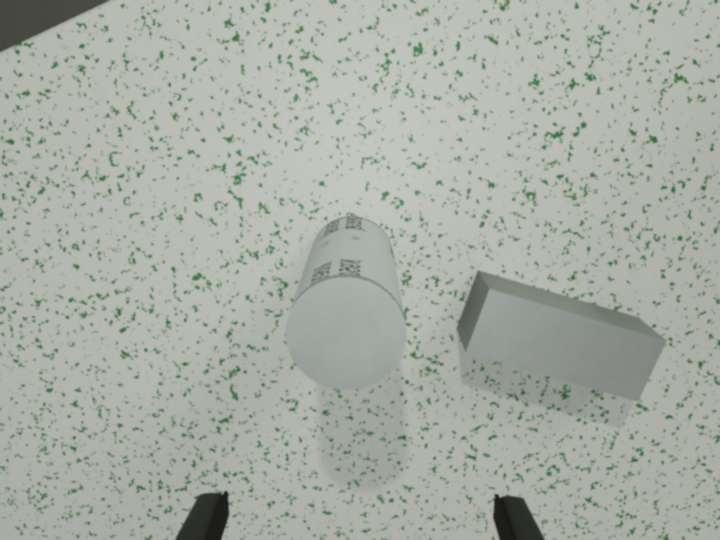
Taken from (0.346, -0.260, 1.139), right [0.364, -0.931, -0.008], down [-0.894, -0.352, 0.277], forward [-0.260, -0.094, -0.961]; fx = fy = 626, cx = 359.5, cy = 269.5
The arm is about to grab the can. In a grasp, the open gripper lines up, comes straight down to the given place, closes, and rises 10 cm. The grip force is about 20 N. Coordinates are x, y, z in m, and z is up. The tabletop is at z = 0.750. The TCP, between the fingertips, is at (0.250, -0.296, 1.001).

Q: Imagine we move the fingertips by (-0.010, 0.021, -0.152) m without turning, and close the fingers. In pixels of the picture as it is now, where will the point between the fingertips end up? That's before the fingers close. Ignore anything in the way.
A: (315, 309)

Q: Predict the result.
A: A finger hits the can on the way in.
